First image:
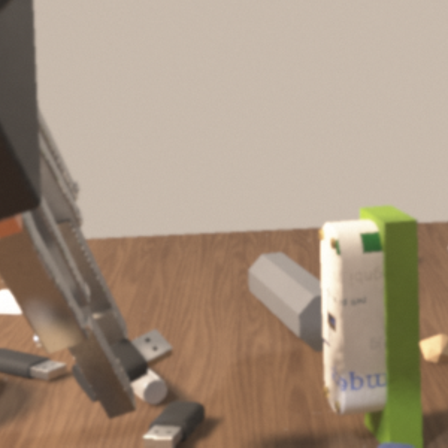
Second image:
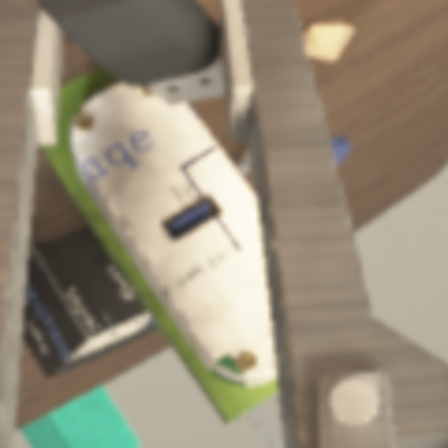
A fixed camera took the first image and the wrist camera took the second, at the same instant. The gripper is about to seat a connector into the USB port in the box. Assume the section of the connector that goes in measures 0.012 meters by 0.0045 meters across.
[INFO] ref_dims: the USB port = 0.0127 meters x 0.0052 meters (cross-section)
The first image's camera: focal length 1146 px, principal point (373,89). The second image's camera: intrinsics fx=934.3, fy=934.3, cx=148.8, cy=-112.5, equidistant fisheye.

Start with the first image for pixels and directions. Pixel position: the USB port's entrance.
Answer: (331,321)
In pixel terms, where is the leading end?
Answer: (164,341)
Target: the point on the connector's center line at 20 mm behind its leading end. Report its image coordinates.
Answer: (118,365)
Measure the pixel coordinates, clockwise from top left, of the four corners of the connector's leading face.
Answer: (155,328), (172,347), (172,355), (155,336)
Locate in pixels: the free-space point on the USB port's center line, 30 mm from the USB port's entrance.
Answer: (257,329)
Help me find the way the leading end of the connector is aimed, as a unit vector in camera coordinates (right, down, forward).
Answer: [0.75, -0.32, 0.58]
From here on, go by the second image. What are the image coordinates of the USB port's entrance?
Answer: (191,217)
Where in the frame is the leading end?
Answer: (203,86)
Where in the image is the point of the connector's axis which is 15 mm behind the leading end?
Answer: (161,46)
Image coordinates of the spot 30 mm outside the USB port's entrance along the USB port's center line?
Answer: (196,171)
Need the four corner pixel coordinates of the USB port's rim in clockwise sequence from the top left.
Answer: (161,223), (209,194), (222,212), (174,242)
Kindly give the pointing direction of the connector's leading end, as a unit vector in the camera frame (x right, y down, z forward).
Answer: [0.45, 0.56, 0.70]
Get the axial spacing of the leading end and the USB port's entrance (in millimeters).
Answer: 66.3 mm
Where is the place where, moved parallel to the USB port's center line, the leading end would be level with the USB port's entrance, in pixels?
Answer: (191,213)
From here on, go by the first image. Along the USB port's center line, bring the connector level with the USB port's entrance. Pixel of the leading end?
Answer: (331,323)
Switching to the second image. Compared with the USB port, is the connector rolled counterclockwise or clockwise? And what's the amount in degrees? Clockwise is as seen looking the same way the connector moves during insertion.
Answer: Clockwise, 31.1°
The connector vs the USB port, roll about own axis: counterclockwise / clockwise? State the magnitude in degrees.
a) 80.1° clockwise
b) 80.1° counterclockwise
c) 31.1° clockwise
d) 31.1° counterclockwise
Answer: c
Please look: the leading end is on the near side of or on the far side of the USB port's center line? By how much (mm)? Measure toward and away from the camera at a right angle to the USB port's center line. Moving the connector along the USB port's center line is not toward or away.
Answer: Far side, 1.0 mm
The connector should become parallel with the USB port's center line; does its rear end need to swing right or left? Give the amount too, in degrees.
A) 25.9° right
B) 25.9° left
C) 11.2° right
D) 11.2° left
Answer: A
